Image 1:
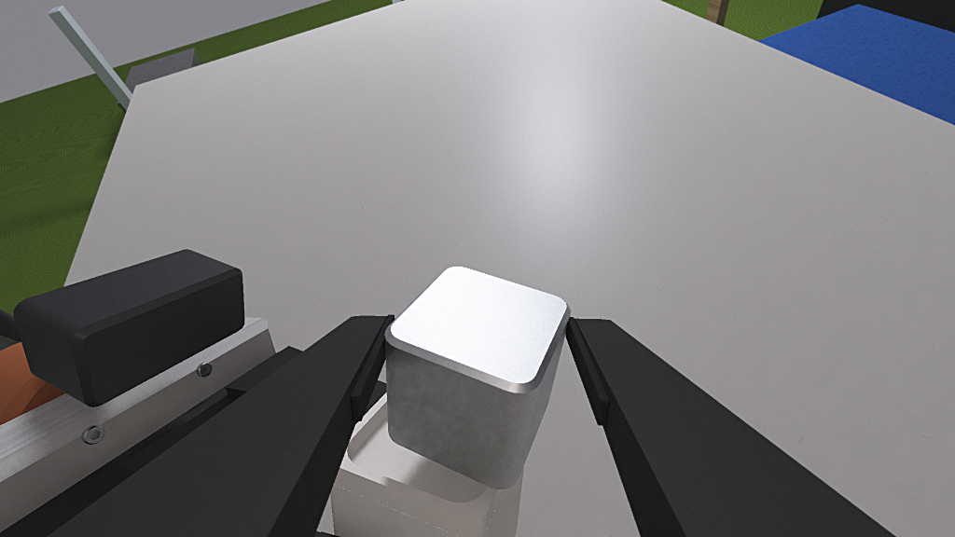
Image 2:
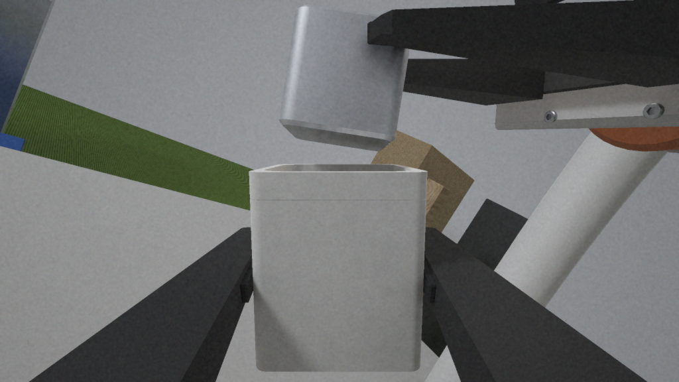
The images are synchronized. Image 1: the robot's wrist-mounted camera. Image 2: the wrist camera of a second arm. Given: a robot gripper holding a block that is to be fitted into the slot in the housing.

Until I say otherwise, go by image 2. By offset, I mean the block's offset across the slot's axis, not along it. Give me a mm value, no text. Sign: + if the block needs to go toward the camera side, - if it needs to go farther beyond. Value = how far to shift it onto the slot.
7.7
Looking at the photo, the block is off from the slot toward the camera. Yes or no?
No
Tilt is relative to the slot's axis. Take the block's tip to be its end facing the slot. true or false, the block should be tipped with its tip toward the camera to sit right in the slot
false
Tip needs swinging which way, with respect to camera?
Away from the camera.
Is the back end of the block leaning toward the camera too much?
No
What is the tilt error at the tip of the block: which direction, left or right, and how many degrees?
Left, 9°
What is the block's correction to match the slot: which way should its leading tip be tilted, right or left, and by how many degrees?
Right, 9 degrees
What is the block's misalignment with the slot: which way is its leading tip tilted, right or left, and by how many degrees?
Left, 9 degrees
